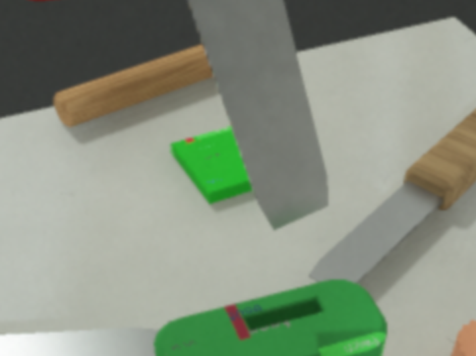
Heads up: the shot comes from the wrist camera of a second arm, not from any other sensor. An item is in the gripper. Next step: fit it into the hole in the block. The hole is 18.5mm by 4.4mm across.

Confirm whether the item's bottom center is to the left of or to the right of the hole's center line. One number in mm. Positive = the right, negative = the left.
2.1
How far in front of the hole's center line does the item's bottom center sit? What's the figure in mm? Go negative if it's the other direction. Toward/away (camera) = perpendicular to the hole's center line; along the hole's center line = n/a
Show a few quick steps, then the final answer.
Bottom at (300, 217), hole at (284, 313)
Gap along the axis ≈ 19.8 mm
Pushed straight in, it lands at (295, 280)
Its miss has a component of 33.7 px away from the viewer
Scale that way ≈ 3.0 px/mm
Offset = 33.7 / 3.0 = 11.2 mm
Answer: -11.2
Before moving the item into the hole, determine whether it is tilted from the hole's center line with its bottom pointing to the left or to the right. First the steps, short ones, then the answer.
Bottom at (300, 217)
30 mm back along its center line: (266, 103)
If it were straight, that would be at (310, 98)
The difference has a component of 42.8 px to the left
At about 5.1 px/mm, that's 42.8 / 5.1 = 8.4 mm
Its top leans asin(8.4 / 30) = 16° that way, so its bottom points to the right
Answer: right
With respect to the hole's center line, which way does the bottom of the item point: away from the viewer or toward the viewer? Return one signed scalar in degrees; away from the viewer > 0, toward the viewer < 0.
2
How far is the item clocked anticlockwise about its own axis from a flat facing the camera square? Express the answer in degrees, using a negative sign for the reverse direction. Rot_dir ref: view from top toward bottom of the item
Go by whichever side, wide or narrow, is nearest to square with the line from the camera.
10
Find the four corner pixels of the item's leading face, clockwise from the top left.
(272, 228), (326, 203), (328, 206), (273, 230)
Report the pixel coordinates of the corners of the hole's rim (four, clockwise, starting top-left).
(243, 316), (316, 297), (324, 310), (250, 329)
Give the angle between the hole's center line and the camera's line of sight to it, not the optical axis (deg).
43°
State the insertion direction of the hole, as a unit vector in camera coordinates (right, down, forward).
[-0.03, 0.63, 0.78]
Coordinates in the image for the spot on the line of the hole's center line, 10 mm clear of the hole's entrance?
(286, 282)
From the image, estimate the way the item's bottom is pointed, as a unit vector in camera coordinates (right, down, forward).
[0.25, 0.60, 0.76]
